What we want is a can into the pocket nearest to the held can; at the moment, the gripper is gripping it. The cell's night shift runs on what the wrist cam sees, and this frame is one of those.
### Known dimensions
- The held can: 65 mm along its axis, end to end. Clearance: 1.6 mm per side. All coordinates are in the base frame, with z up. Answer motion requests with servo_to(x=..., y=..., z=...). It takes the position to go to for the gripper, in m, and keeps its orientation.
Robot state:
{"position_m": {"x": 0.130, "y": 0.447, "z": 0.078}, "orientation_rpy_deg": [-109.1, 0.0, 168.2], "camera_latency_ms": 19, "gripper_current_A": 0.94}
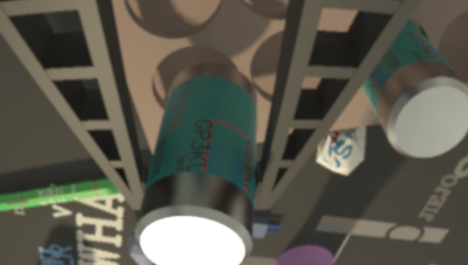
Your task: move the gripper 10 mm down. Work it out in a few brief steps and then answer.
Now at {"x": 0.130, "y": 0.447, "z": 0.078}
Move by {"x": 0.000, "y": 0.000, "z": -0.010}
x: 0.130 + 0.000 = 0.130
y: 0.447 + 0.000 = 0.447
z: 0.078 - 0.010 = 0.068
=> servo_to(x=0.130, y=0.447, z=0.068)

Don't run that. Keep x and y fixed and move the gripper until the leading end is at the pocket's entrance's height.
servo_to(x=0.130, y=0.447, z=0.064)
